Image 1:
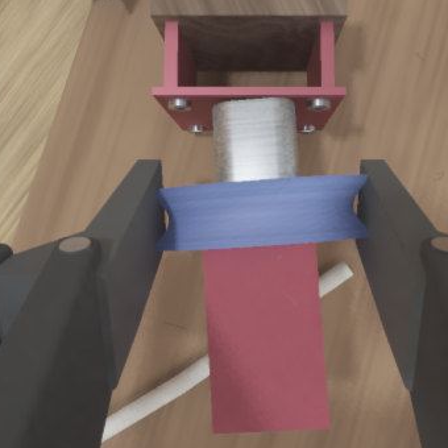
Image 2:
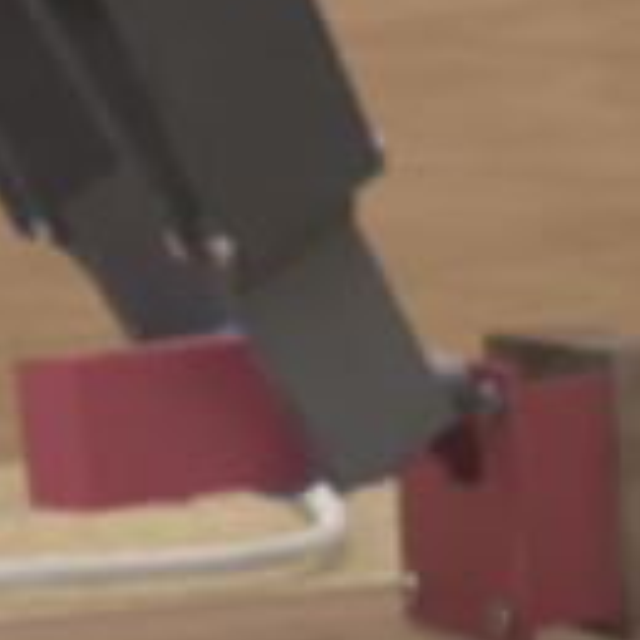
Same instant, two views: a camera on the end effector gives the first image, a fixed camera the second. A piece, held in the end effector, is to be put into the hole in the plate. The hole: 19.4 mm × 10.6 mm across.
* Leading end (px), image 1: (253, 103)
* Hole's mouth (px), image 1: (257, 110)
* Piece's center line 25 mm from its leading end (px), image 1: (260, 212)
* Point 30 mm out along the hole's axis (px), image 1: (257, 230)
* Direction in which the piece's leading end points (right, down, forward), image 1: [-0.07, -0.99, 0.11]
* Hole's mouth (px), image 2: (455, 452)
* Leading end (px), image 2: (443, 383)
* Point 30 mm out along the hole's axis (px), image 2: (284, 475)
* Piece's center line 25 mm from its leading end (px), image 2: (306, 401)
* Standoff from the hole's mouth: 0.8 mm
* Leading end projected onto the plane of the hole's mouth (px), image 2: (447, 382)
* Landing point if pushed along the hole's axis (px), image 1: (253, 100)
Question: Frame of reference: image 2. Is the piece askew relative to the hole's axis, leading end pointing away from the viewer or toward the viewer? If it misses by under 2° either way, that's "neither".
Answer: Away
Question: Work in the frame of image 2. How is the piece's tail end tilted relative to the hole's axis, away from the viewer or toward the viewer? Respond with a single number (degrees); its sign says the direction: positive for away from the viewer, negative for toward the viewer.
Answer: -4
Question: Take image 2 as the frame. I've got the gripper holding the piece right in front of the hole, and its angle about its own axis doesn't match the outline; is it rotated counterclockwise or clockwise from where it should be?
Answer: It's rotated 4° counterclockwise from where it should be.
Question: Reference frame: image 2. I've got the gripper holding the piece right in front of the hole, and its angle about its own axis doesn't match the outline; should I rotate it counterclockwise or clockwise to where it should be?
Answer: Rotate it 4° clockwise.
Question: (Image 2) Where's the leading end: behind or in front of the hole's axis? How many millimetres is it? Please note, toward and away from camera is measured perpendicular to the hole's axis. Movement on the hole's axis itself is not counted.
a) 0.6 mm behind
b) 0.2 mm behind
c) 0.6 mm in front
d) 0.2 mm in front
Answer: c
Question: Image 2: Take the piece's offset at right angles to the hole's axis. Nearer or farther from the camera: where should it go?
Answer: farther
